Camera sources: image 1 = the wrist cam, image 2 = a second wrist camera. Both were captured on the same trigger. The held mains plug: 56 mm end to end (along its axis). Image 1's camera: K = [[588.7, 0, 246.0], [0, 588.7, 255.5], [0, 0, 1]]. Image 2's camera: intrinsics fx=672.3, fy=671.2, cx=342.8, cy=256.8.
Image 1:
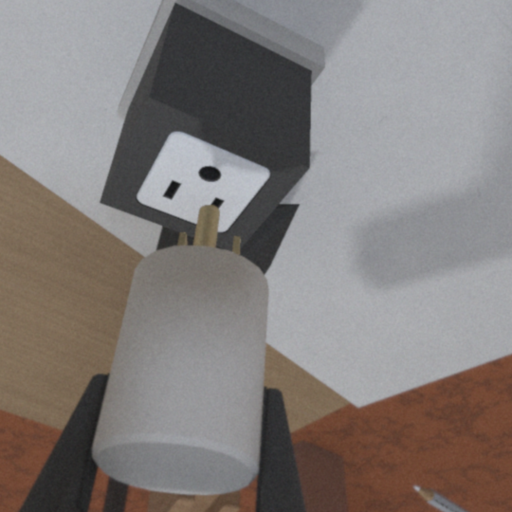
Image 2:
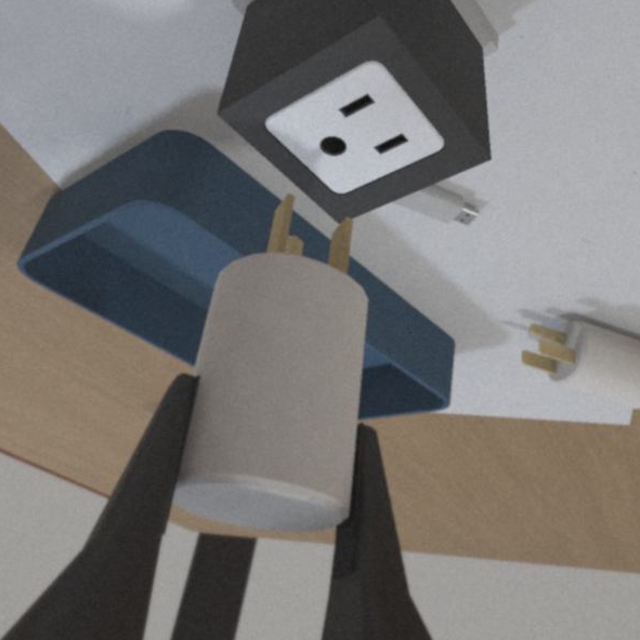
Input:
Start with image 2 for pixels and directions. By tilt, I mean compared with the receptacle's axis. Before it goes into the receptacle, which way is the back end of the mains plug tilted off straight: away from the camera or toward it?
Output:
The back end is tilted 1.8° away from the camera.

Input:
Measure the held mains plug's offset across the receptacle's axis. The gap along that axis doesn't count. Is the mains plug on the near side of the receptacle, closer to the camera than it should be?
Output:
No

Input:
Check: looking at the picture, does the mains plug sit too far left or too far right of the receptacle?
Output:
Too far left

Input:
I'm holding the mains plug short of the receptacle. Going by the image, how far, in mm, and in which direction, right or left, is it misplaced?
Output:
8 mm, left

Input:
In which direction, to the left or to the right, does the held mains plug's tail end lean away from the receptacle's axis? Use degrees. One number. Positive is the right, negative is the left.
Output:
-1.1

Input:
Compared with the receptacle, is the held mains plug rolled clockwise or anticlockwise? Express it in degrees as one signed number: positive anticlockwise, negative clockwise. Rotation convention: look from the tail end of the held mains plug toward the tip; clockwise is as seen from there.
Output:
25.2

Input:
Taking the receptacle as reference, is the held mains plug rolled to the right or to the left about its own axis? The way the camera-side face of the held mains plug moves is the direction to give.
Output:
left
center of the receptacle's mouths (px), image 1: (200, 187)
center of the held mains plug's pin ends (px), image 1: (210, 227)
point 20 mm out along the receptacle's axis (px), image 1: (190, 246)
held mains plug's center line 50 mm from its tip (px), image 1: (179, 436)
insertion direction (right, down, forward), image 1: [0.08, -0.80, 0.60]
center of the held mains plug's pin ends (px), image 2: (303, 226)
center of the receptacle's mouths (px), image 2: (354, 135)
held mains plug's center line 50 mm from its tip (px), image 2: (262, 470)
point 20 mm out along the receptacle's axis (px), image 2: (348, 205)
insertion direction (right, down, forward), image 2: [0.08, -0.80, 0.60]
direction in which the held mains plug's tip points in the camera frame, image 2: [0.10, -0.81, 0.57]
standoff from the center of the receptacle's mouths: 21 mm
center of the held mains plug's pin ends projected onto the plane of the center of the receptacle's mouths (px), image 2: (314, 153)
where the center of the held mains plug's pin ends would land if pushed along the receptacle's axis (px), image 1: (219, 163)

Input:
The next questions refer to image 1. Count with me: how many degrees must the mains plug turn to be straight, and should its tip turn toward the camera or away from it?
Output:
2.1 degrees, toward the camera.
